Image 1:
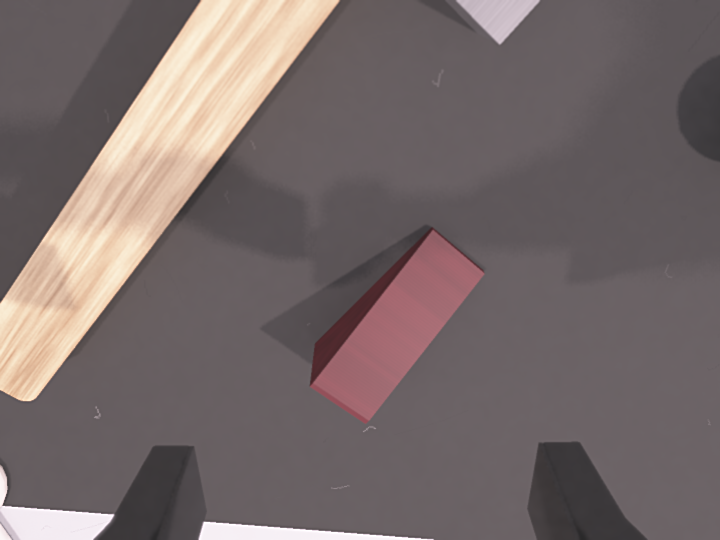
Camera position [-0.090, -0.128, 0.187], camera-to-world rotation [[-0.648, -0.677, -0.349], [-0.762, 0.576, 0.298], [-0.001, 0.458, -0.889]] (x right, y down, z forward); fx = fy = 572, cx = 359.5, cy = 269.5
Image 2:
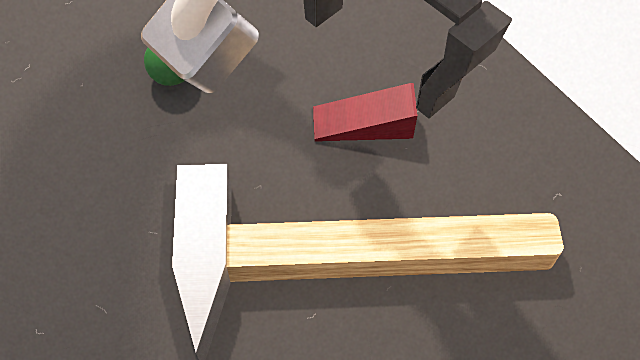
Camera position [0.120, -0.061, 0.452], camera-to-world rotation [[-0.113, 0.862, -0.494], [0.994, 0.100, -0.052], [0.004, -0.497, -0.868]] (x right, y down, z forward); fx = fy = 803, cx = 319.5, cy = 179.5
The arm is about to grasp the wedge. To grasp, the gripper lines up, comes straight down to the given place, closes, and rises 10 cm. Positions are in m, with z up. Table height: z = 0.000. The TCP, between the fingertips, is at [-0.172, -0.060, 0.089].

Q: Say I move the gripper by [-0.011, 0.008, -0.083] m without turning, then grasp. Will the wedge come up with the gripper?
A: Yes.
